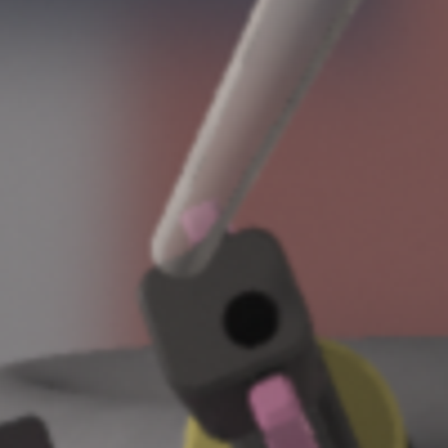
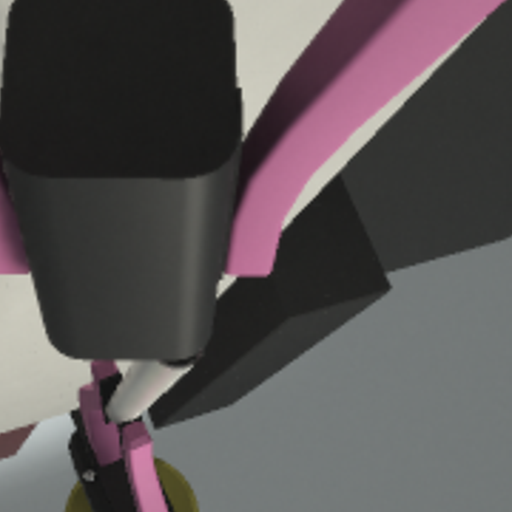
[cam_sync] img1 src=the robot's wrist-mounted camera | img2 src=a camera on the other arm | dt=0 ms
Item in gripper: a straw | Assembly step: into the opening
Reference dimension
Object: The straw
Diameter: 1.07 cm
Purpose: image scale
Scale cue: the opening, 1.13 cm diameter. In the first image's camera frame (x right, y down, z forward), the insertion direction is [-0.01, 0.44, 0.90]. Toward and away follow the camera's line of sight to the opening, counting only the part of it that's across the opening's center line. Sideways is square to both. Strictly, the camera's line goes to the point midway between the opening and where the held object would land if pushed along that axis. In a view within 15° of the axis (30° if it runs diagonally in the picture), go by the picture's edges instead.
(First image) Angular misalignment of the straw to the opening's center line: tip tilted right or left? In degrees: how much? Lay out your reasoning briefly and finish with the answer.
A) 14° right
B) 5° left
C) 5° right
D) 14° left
Tip at (181, 248)
50 mm back along its center line: (228, 156)
If it were straight, that would be at (136, 154)
The difference has a component of 83.6 px right
At about 6.71 px/mm, that's 83.6 / 6.71 = 12.5 mm
Its back end leans asin(12.5 / 50) = 14° that way, so its tip points left
So: D
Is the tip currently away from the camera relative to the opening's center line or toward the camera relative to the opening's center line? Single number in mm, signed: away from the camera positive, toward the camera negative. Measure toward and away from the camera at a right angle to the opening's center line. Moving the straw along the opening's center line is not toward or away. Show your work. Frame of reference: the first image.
The first image: tip at (181, 248), opening at (251, 319)
The second image: tip at (177, 341), opening at (106, 262)
Let g be the gap along the axis, d the offset away from the first image's camera, and s the offset to the right in the first image
s ≈ -6.4 mm
In the first image it looks 16.6 mm out along the axis: 0.25 g + 0.97 d + 0.04 s = 16.6
In the second image it looks 15.8 mm out along the axis: 0.49 g + 0.14 d - 0.86 s = 15.8
Solving: g = 17.3 mm, d = 12.9 mm
So: +12.9
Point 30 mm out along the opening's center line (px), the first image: (234, 277)
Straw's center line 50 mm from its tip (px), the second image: (150, 374)
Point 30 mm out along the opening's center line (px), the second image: (113, 334)
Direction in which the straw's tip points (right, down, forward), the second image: [0.13, -0.18, -0.98]
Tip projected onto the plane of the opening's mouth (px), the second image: (179, 298)
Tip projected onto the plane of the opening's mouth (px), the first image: (194, 274)
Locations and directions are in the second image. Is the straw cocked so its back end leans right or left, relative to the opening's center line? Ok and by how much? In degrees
Left, 5°
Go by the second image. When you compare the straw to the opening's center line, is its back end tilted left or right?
Left
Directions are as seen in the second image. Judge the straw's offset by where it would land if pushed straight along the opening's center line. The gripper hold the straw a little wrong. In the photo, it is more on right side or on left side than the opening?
Right side
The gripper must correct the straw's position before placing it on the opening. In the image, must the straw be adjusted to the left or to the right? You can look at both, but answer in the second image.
To the left
